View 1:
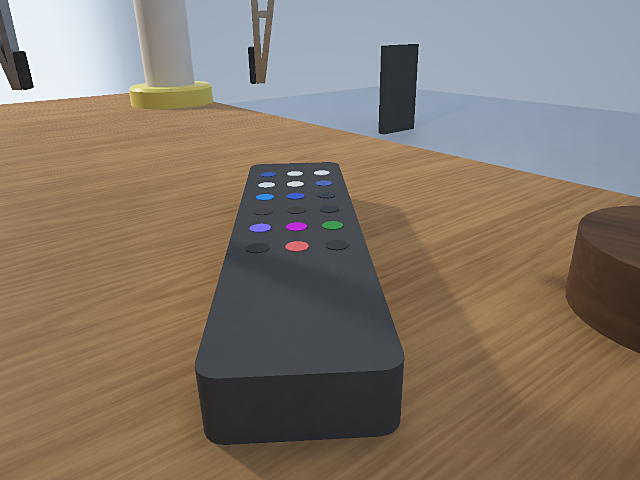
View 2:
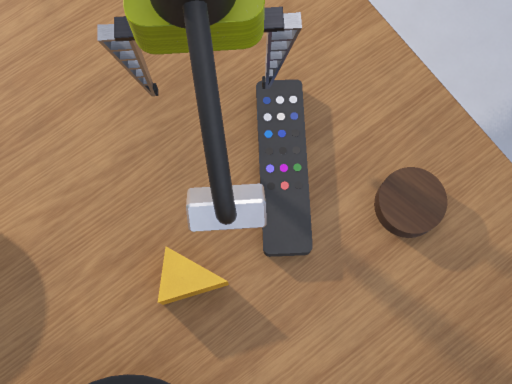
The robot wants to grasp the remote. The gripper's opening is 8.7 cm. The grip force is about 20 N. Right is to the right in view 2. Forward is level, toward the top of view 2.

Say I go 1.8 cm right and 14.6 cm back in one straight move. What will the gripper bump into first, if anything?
Nothing
